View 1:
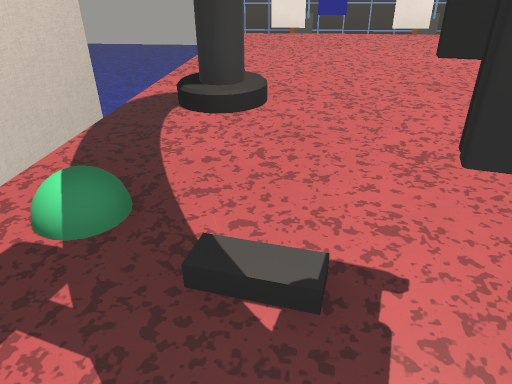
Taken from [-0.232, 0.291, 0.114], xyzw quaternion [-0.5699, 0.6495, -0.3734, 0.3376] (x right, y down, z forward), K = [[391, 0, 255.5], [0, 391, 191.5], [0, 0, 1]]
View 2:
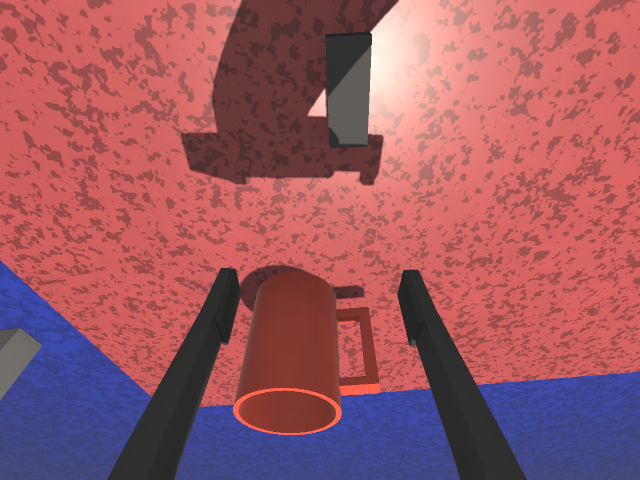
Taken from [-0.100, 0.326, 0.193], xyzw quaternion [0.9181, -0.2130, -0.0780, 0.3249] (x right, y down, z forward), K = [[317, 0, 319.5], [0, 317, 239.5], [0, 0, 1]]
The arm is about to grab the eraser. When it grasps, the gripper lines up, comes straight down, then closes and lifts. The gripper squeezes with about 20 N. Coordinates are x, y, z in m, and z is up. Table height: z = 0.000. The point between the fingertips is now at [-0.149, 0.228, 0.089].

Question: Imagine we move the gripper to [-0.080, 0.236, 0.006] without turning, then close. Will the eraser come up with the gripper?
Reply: No
